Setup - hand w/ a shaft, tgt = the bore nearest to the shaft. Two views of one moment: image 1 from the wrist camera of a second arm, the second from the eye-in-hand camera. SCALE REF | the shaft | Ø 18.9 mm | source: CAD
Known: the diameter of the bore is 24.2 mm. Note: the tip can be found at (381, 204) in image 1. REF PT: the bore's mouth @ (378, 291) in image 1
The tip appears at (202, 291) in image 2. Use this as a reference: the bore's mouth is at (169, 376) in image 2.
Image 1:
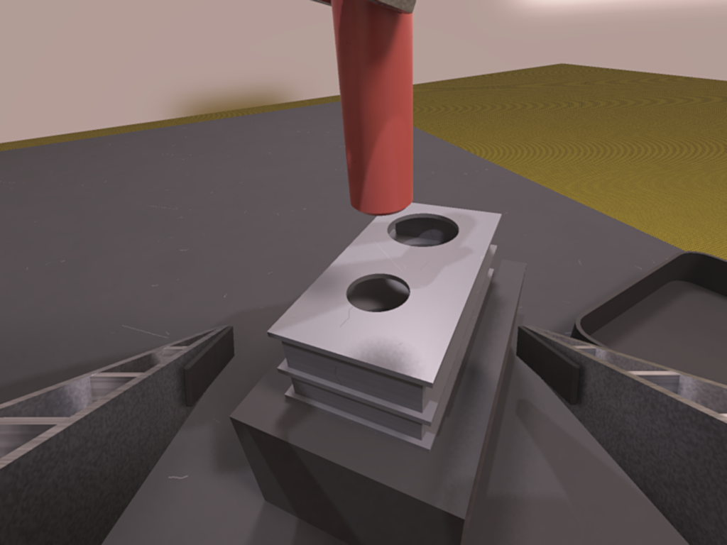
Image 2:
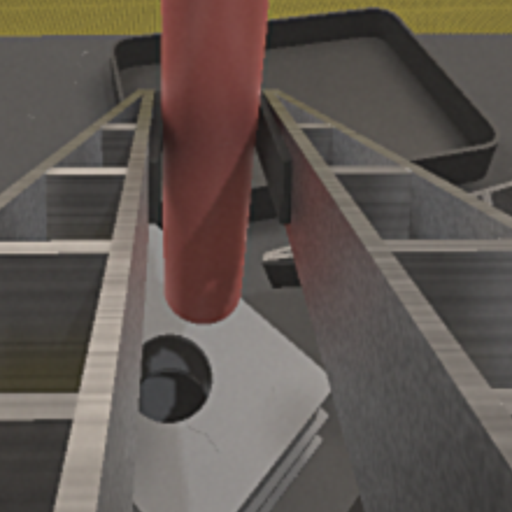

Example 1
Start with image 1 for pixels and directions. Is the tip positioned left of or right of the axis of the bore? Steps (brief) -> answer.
Tip at (381, 204), bore at (378, 291)
Gap along the axis ≈ 38.9 mm
Pushed straight in, it lands at (386, 303)
Its miss has a component of 7.6 px right
Scale that way ≈ 2.71 px/mm
Offset = 7.6 / 2.71 = 2.8 mm
So: Right

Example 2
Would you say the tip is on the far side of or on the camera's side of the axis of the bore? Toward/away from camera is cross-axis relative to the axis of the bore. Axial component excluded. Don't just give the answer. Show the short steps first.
Image 1: tip at (381, 204), bore at (378, 291)
Image 2: tip at (202, 291), bore at (169, 376)
Let g be the gap along the axis, d the offset away from image 1's camera, and s the offset to the right in image 1
s ≈ 2.8 mm
In image 1 it looks 26.4 mm out along the axis: 0.8 g + 0.6 d - 0.01 s = 26.4
In image 2 it looks 8.2 mm across the axis (right is positive): -0.93 d + 0.36 s = 8.2
Solving: g = 38.8 mm, d = -7.7 mm
So: Camera's side

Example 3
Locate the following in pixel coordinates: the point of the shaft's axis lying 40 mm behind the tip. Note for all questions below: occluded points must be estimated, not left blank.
(374, 55)

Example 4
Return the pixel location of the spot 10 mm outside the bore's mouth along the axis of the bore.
(376, 269)

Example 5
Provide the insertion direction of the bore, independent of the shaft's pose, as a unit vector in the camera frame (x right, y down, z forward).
[0.07, 0.83, 0.56]

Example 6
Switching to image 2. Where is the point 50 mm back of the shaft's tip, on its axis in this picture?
(208, 143)

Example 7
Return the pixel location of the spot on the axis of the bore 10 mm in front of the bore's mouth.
(169, 356)

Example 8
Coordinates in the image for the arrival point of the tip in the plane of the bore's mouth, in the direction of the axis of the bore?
(198, 376)
